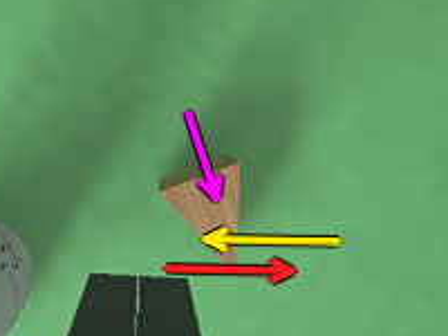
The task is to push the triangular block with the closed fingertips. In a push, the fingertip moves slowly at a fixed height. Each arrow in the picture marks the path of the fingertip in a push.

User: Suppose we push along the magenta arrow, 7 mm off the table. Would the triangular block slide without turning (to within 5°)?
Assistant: No.
